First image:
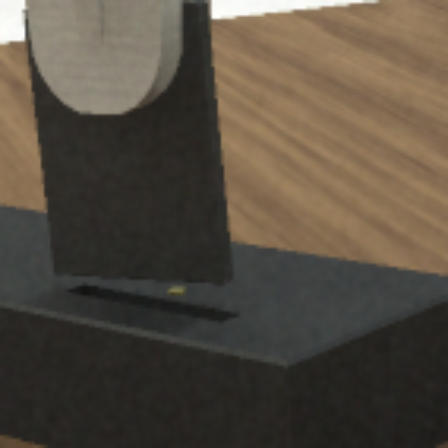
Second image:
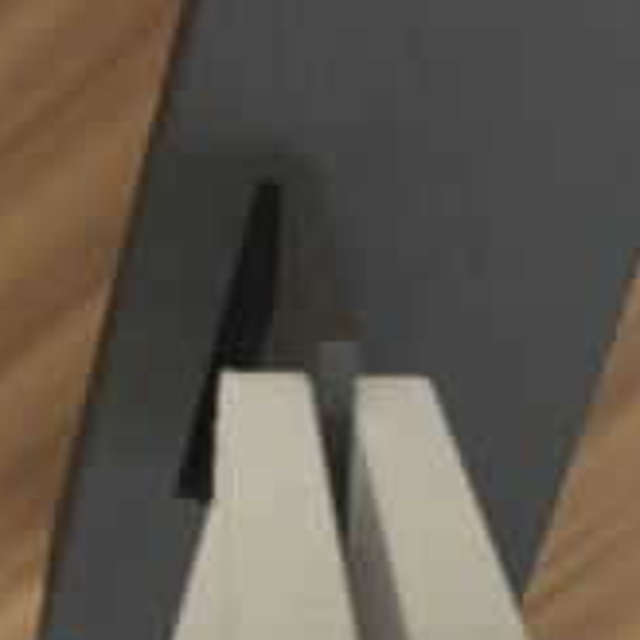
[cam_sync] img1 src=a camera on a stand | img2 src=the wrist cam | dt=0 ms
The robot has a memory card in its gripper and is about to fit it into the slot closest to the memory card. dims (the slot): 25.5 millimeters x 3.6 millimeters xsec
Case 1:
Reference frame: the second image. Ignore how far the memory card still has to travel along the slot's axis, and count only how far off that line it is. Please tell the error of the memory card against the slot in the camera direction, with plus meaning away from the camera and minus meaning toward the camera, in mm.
-3 mm
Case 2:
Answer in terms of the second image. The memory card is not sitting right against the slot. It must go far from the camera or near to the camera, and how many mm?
Far from the camera, by 3 mm.
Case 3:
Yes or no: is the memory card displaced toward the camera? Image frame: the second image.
Yes
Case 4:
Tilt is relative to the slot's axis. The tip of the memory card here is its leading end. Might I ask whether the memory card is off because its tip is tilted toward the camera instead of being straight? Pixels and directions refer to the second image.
No
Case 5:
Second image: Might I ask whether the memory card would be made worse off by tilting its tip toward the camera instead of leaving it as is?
No
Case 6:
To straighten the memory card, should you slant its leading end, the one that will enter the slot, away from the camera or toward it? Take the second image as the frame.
toward
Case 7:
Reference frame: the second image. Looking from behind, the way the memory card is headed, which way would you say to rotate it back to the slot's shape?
Clockwise.
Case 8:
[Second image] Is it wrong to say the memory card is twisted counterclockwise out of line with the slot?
No
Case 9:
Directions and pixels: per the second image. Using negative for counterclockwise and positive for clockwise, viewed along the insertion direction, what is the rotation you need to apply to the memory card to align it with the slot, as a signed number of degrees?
+11°
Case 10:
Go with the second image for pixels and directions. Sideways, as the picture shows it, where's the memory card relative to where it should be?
Too far right
